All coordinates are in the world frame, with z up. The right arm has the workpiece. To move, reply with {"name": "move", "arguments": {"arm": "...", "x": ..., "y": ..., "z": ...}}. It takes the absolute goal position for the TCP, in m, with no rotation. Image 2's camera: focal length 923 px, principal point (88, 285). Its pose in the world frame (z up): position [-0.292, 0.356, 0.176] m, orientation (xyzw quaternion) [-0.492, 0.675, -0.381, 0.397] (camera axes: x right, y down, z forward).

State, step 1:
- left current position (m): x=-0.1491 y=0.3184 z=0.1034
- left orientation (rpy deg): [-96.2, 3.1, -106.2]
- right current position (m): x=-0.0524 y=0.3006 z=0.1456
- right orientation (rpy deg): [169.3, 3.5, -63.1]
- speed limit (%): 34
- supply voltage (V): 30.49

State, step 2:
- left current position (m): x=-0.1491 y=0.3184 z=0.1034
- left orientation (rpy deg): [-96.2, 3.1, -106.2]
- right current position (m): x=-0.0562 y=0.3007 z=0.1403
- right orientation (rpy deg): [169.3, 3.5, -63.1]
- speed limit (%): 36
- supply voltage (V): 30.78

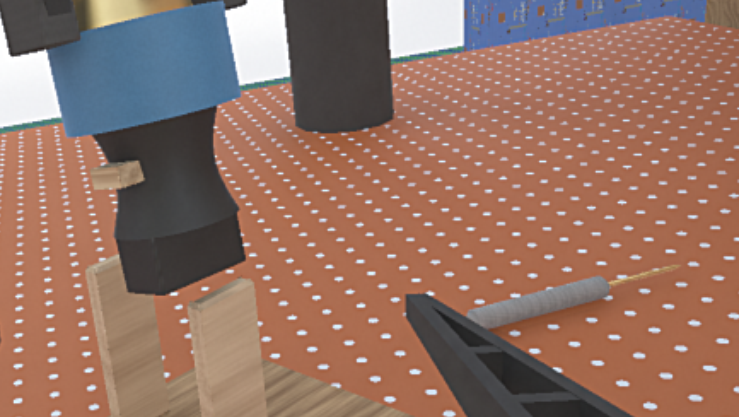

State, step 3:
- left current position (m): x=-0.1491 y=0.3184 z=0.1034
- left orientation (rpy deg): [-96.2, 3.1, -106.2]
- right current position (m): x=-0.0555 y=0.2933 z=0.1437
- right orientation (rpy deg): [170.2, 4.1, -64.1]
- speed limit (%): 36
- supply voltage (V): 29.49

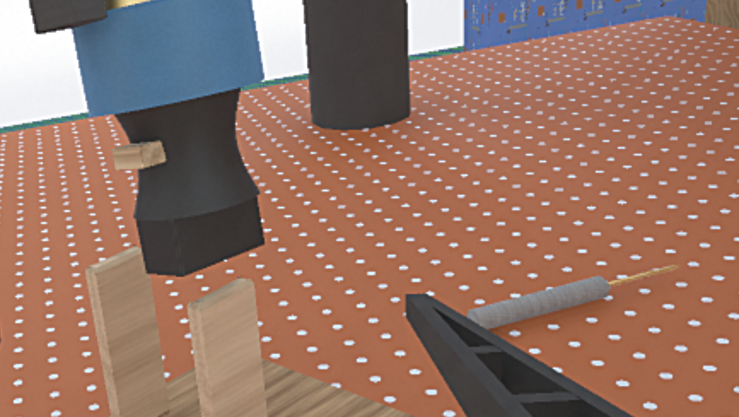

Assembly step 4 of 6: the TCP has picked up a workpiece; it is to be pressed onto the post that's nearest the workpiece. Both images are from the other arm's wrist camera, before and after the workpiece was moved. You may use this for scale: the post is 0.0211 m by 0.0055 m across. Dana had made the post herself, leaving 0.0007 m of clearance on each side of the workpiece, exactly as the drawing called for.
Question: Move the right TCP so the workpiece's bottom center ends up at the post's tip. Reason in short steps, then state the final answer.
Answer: Now at x=-0.0555 y=0.2933 z=0.1437
Move by x=0.0020 y=-0.0035 z=-0.0112
x: -0.0555 + 0.0020 = -0.0535
y: 0.2933 - 0.0035 = 0.2898
z: 0.1437 - 0.0112 = 0.1325
Answer: {"name": "move", "arguments": {"arm": "right", "x": -0.0535, "y": 0.2898, "z": 0.1325}}
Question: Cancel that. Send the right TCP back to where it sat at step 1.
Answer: {"name": "move", "arguments": {"arm": "right", "x": -0.0524, "y": 0.3006, "z": 0.1456}}
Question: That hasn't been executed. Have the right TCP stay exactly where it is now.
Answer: {"name": "move", "arguments": {"arm": "right", "x": -0.0555, "y": 0.2933, "z": 0.1437}}
